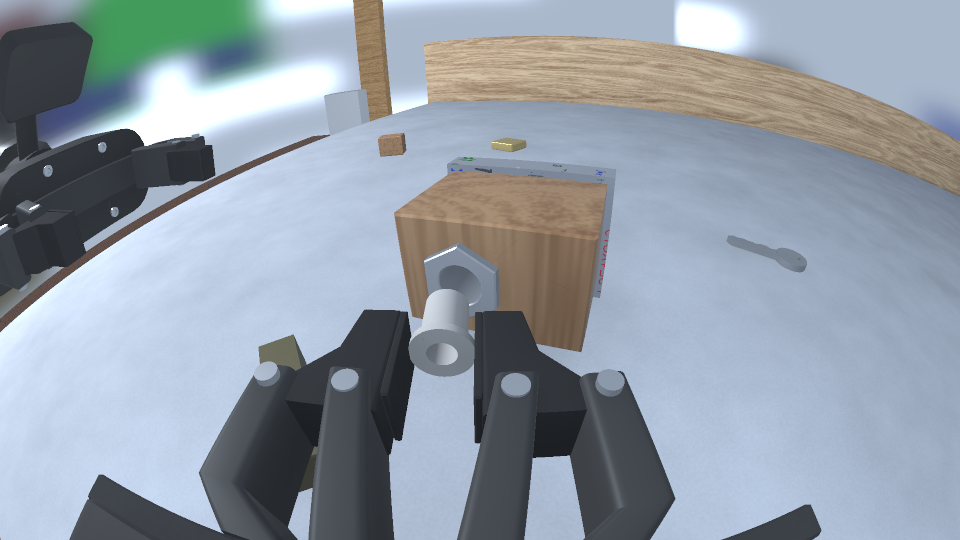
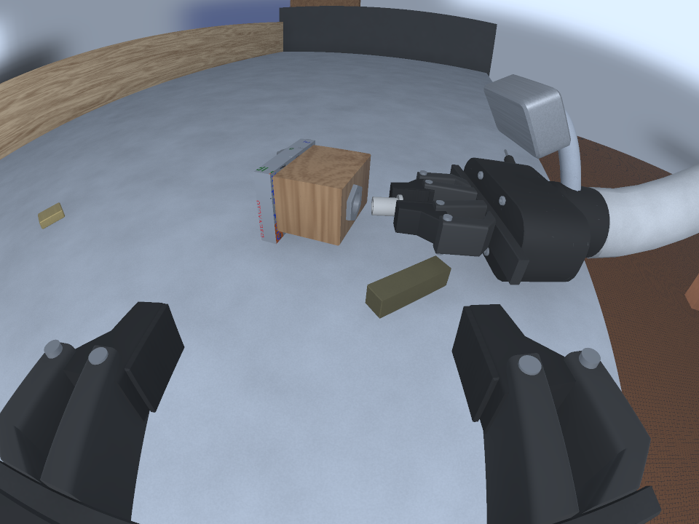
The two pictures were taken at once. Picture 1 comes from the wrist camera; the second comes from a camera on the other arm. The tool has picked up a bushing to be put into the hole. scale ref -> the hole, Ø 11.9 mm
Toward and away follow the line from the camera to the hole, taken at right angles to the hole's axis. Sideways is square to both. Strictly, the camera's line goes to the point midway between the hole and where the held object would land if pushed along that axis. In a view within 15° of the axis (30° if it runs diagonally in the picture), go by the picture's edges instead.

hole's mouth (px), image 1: (459, 286)
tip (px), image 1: (447, 306)
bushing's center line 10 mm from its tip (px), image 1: (444, 334)
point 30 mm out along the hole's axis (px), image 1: (400, 365)
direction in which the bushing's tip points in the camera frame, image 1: [0.00, -0.52, 0.85]
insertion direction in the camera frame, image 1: [0.35, -0.50, 0.79]
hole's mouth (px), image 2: (356, 203)
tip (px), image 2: (372, 205)
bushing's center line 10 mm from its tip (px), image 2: (390, 206)
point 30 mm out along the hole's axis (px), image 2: (409, 215)
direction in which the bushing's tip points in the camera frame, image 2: [-1.00, -0.03, -0.04]
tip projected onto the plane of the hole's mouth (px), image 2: (356, 202)
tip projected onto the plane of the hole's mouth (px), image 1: (462, 286)

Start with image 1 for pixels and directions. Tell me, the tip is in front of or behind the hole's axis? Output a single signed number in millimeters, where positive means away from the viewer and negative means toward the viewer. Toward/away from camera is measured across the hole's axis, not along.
-0.5

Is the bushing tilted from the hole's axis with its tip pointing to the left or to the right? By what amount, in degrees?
18° left

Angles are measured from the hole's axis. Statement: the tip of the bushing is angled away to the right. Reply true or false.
false

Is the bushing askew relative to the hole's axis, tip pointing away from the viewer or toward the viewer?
away

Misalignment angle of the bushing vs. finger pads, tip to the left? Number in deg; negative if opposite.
0

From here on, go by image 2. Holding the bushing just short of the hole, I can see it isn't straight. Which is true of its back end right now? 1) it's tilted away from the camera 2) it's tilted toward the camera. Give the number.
1

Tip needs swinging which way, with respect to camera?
Away from the camera.

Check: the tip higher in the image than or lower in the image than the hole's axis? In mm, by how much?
0.4 mm higher
